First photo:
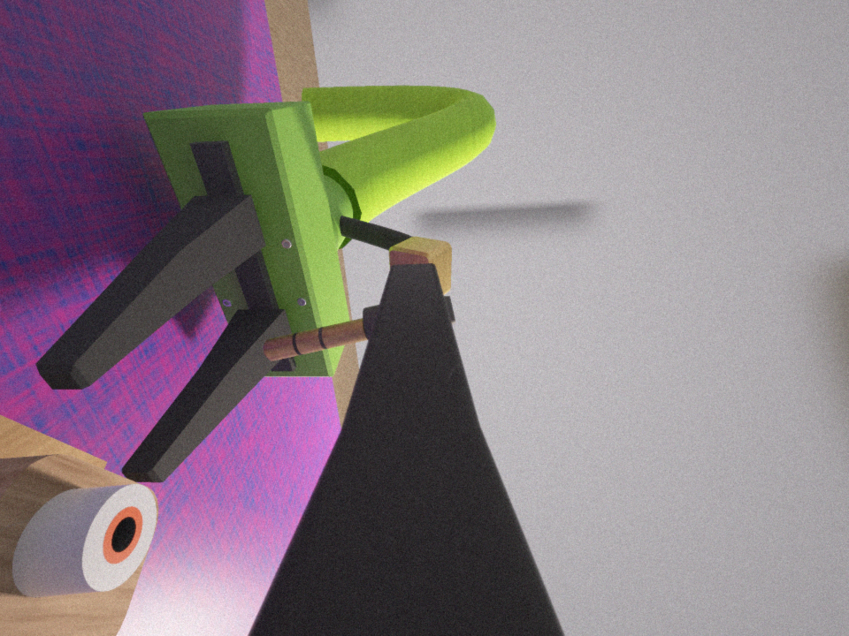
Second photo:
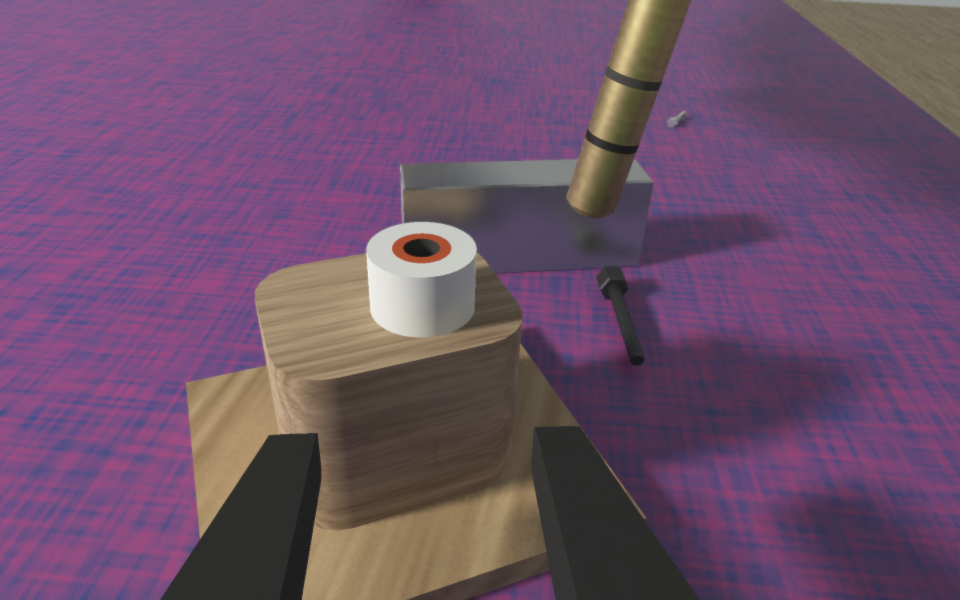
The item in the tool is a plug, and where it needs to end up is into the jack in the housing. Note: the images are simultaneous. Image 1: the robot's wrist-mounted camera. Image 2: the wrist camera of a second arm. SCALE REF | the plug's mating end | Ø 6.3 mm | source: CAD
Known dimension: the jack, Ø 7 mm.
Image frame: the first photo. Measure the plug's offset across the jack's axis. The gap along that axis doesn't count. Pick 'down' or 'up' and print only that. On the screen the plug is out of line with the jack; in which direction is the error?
up
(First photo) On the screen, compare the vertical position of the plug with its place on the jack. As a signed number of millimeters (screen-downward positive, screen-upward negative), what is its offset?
-42 mm
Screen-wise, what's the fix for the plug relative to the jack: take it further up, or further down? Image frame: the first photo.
Take it further down on the screen.
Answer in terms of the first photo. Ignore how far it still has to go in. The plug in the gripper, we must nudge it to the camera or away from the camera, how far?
To the camera, 8 mm.
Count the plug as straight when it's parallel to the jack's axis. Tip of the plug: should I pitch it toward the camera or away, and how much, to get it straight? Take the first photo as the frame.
Toward, 8°
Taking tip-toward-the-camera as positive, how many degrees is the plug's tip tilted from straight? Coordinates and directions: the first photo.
-8 degrees
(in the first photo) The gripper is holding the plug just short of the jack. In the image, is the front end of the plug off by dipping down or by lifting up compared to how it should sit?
down
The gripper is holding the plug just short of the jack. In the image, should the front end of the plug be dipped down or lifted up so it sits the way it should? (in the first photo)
up
